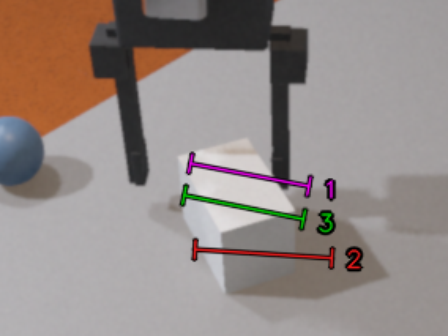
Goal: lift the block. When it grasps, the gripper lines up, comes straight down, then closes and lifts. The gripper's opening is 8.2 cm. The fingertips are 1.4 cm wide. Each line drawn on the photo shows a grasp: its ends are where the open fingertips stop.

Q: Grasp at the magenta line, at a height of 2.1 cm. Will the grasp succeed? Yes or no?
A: No
